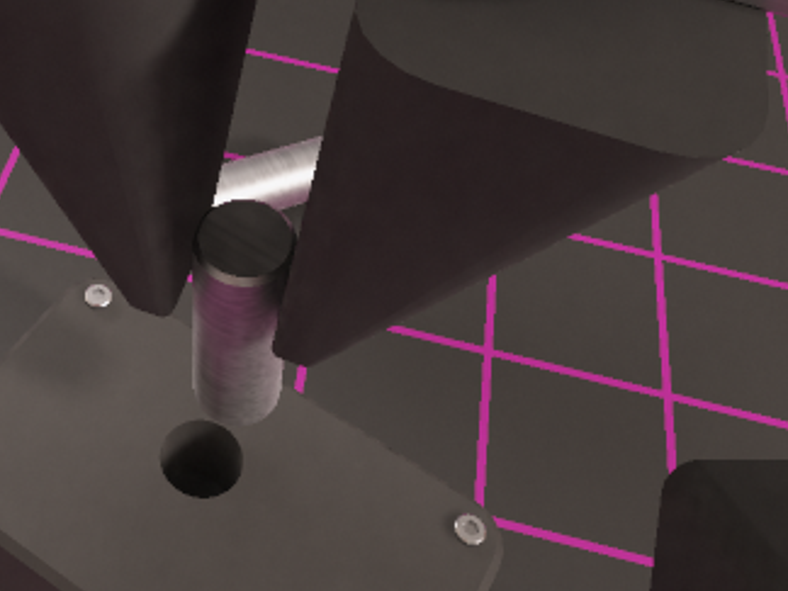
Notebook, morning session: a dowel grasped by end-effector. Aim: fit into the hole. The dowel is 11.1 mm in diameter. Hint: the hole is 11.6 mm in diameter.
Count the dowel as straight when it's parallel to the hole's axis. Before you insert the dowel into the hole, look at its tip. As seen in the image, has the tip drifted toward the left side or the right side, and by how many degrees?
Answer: The right side, 5 degrees

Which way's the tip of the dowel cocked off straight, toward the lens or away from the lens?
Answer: Away

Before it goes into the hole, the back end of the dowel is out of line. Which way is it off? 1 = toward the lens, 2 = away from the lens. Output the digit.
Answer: 1

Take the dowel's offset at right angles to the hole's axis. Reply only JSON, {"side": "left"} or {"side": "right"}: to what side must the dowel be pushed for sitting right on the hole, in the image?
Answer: {"side": "left"}

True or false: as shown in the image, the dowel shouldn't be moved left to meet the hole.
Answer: False

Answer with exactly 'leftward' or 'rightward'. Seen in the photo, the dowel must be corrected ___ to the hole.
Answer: leftward

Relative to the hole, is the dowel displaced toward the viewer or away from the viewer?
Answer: Away from the viewer

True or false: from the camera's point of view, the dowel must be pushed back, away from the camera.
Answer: False

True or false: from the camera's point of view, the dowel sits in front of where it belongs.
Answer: False
